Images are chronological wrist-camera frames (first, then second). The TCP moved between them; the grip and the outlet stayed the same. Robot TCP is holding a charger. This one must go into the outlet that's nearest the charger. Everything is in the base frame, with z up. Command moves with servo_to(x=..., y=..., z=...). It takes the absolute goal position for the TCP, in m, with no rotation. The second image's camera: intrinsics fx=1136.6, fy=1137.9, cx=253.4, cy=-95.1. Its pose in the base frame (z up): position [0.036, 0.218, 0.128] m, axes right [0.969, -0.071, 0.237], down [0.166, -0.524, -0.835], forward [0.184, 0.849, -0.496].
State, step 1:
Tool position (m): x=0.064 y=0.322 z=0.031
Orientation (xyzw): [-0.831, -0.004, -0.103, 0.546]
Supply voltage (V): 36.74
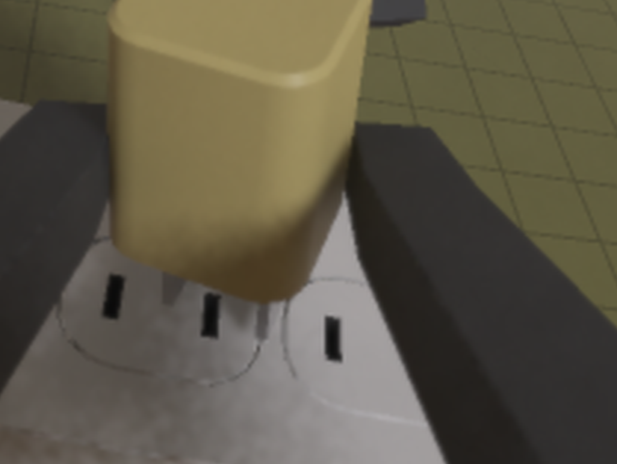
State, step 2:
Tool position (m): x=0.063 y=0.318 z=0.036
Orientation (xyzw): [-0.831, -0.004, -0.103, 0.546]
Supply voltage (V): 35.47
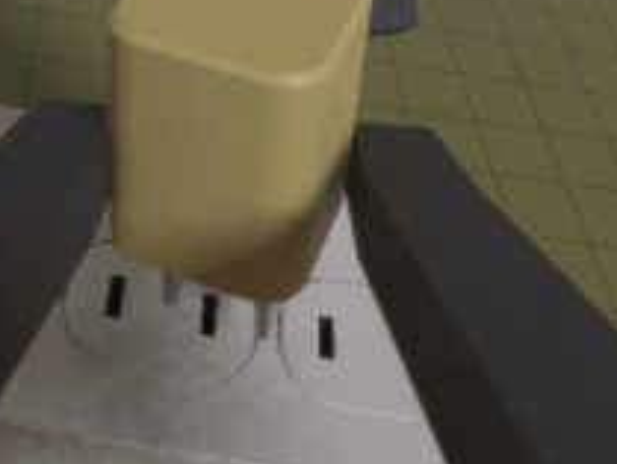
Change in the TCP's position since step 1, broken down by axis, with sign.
x=-0.001 y=-0.004 z=0.005
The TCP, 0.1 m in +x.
servo_to(x=0.163, y=0.318, z=0.036)
